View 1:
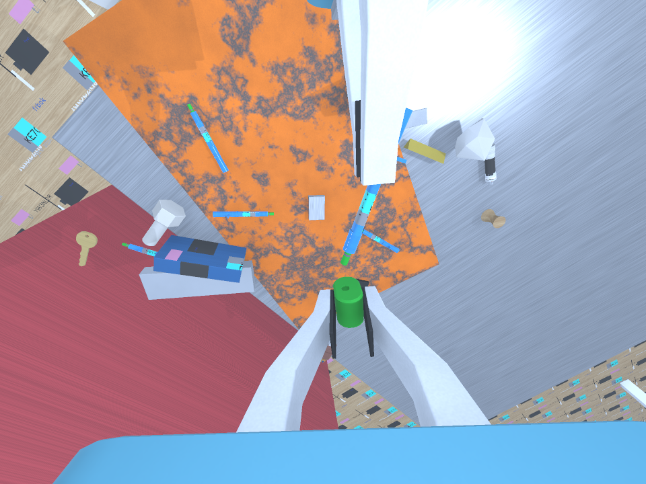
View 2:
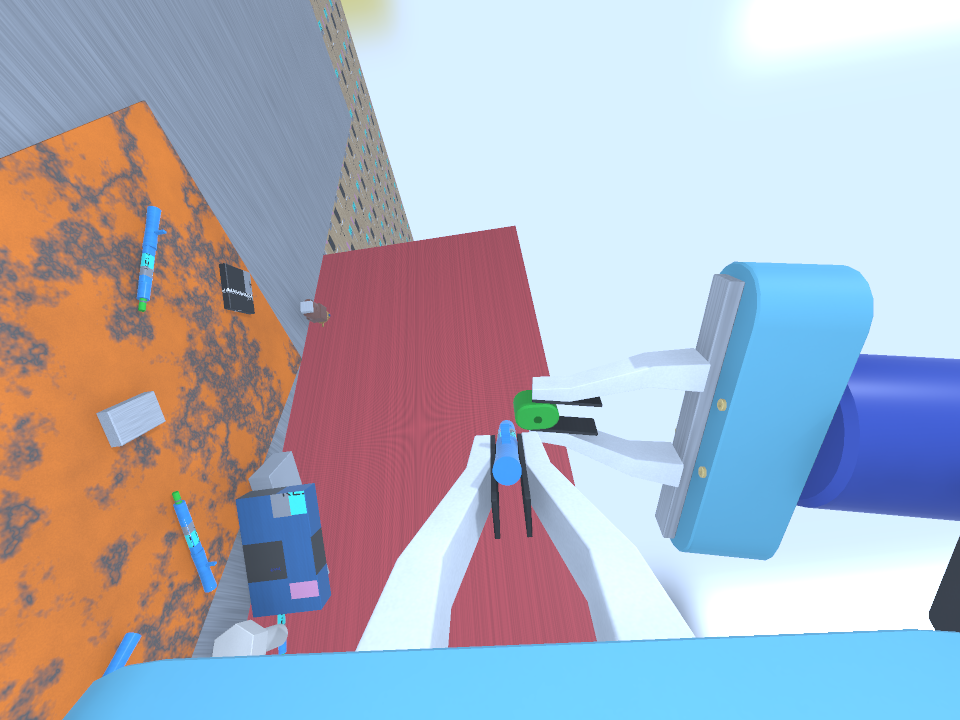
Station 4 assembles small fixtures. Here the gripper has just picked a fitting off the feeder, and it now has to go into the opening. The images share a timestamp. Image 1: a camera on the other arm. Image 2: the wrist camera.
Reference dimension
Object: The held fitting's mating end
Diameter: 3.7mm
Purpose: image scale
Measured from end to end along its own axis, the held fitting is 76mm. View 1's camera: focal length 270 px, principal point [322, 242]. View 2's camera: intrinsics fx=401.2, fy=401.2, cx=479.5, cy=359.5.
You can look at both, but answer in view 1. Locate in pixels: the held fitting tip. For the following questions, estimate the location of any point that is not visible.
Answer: [343, 263]

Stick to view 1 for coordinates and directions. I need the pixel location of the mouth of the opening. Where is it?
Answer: [345, 288]

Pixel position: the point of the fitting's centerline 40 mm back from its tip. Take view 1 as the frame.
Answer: [371, 190]

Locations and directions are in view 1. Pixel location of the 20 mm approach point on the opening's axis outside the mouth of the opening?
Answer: [342, 252]

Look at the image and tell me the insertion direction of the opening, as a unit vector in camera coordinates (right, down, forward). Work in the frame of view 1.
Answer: [0.10, 0.88, 0.46]

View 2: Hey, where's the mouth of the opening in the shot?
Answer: [537, 420]

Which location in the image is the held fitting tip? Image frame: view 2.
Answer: [506, 424]

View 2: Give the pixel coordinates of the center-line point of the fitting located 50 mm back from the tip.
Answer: [506, 449]

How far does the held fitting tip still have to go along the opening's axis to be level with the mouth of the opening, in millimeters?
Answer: 4.6 mm

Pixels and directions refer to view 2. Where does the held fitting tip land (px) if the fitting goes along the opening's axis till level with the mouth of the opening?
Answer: [506, 419]

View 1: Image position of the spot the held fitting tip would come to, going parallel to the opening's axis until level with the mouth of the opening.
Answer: [344, 271]

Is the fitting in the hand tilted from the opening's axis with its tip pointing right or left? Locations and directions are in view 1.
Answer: Left

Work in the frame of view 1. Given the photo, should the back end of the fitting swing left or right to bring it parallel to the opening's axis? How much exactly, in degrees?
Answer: Left, 23°

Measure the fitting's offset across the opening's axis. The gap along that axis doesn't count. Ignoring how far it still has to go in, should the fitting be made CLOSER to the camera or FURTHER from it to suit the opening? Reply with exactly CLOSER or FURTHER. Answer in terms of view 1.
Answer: CLOSER

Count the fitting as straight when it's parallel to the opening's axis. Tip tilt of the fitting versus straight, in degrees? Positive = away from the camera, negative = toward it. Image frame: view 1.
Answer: -3°

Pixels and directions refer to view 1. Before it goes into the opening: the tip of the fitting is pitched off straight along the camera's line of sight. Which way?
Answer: Toward the lens
